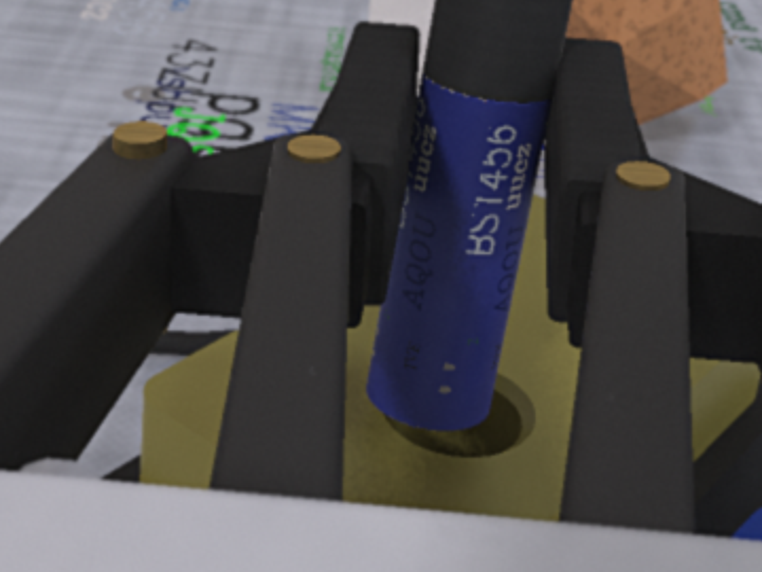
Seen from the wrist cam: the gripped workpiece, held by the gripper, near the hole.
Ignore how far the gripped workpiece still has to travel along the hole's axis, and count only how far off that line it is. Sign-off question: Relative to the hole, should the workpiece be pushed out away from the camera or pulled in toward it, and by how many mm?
Out away from the camera, 2.7 mm

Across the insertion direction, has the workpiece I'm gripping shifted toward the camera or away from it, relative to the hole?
It has shifted toward the camera.

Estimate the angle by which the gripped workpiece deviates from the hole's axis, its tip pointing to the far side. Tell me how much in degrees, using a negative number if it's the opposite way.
-7

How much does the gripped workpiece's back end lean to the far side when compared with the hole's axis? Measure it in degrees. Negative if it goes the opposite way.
7

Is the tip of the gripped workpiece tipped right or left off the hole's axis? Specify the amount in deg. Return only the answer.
Left, 3 degrees

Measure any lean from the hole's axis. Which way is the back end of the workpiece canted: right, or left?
It's canted right.

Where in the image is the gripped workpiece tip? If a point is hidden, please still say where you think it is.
[427, 399]

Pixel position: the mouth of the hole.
[458, 407]

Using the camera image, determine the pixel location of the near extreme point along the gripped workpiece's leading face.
[422, 431]

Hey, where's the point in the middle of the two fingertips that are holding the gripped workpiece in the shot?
[483, 93]

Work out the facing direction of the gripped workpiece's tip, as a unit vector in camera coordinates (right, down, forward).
[-0.17, 0.95, 0.26]

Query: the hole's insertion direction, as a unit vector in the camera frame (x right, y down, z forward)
[-0.11, 0.92, 0.38]

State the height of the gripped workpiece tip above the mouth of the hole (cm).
0.23 cm

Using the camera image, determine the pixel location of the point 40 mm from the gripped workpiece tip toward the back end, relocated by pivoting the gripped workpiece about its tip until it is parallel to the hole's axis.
[468, 78]

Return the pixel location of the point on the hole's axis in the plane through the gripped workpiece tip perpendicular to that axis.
[460, 390]
